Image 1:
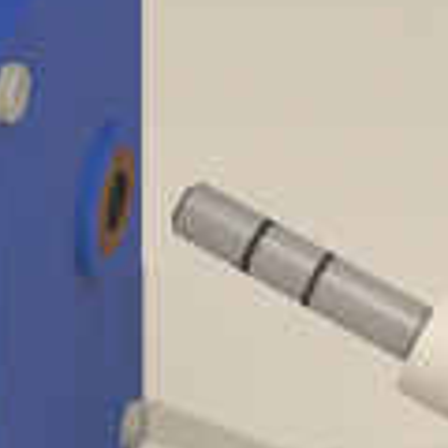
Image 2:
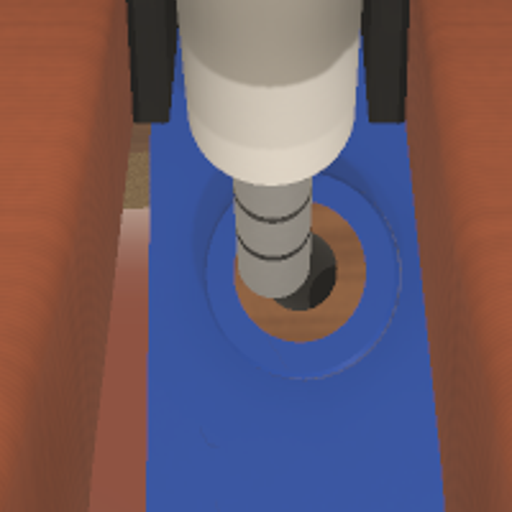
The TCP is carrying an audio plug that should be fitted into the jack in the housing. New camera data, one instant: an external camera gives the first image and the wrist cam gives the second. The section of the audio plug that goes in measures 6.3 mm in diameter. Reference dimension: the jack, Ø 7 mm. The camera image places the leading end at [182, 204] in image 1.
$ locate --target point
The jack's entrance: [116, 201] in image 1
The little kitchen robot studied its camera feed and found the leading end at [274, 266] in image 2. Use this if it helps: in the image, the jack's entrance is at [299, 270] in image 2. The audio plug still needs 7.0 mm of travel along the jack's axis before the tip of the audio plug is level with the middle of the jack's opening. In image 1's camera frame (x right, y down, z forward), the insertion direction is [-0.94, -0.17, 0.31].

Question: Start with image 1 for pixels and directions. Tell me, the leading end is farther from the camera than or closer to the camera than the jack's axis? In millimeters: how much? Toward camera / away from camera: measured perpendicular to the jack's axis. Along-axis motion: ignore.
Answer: 1 mm farther
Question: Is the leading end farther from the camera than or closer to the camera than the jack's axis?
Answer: farther
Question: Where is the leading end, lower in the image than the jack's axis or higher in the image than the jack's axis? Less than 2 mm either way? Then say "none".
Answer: none
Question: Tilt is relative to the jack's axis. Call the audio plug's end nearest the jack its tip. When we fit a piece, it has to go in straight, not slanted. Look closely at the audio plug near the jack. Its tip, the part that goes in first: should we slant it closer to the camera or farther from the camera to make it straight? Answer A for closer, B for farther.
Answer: B
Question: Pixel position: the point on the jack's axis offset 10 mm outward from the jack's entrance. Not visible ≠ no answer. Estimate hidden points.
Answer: [205, 217]
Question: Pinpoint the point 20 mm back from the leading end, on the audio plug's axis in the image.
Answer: [343, 293]
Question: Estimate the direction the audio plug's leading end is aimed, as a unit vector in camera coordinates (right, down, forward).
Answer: [-0.84, -0.47, 0.26]
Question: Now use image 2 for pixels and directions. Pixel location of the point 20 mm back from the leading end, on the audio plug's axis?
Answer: [272, 166]
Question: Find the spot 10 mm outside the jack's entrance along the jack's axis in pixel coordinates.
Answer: [282, 258]
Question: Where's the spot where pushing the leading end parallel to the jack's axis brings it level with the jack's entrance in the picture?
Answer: [286, 274]
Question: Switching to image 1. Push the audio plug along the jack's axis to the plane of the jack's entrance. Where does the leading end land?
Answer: [119, 192]
